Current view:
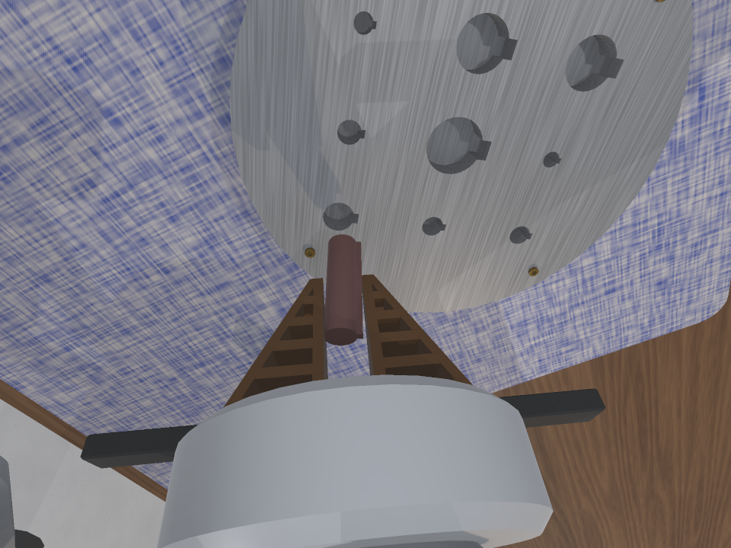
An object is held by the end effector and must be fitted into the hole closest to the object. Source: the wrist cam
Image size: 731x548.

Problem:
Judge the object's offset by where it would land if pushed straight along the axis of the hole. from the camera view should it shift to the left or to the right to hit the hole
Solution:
to the left
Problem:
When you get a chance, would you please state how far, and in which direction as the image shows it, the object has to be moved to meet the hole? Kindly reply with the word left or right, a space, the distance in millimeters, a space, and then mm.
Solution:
left 1 mm
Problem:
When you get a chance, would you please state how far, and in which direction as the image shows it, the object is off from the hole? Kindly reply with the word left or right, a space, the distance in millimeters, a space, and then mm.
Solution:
right 1 mm
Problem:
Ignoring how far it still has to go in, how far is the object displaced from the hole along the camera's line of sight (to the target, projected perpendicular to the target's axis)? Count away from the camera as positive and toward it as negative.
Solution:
+6 mm
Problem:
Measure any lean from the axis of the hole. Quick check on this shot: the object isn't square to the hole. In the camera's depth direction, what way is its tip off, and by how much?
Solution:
Toward the camera, 15.6°
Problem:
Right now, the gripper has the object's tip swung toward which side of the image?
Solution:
Right
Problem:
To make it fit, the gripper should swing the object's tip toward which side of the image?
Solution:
Left
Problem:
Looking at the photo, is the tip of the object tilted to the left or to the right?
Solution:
To the right.
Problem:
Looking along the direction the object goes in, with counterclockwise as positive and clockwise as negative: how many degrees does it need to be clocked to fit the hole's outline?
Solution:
-10.3°
